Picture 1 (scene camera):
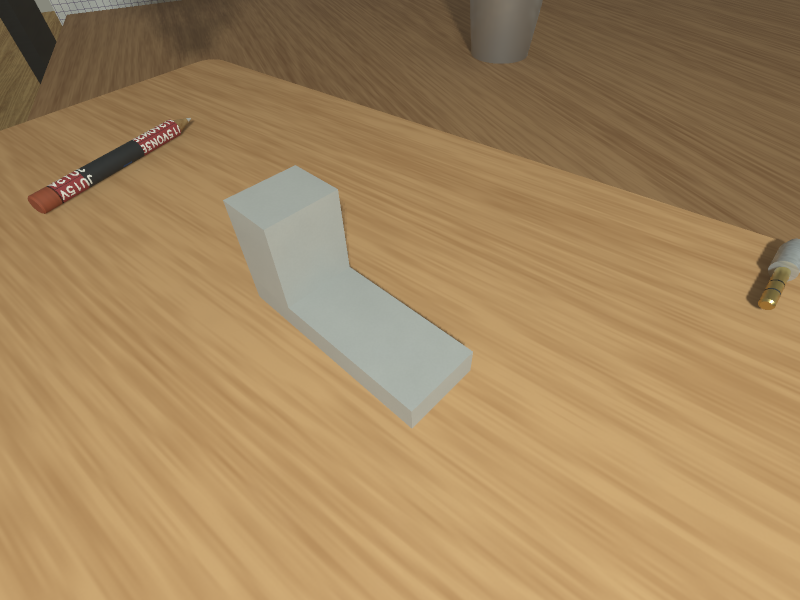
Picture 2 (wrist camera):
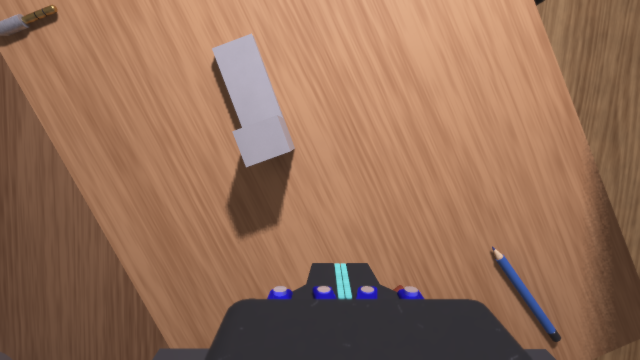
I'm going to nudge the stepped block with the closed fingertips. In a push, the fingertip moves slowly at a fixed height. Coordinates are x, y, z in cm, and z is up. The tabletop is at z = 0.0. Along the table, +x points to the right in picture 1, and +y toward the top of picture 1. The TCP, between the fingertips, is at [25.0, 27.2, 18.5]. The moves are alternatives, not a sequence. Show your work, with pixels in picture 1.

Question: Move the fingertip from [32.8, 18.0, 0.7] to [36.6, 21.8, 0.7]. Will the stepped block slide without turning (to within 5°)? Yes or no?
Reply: Center of mass: [324, 280]
Path: [296, 400] to [393, 322]
Looking along the push, its line passes 3.1 cm right of the center of mass.
Pushing on the right turns it counterclockwise.
Answer: No

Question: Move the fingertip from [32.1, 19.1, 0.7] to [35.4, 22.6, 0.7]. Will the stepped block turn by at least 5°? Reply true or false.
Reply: Center of mass: [324, 280]
Path: [282, 375] to [368, 310]
Looking along the push, its line passes 1.8 cm right of the center of mass.
Pushing on the right turns it counterclockwise.
Answer: true

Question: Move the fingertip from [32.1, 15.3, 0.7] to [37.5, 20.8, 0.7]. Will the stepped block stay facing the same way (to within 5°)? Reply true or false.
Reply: Center of mass: [324, 280]
Path: [263, 468] to [414, 338]
Looking along the push, its line passes 4.5 cm right of the center of mass.
Pushing on the right turns it counterclockwise.
Answer: false
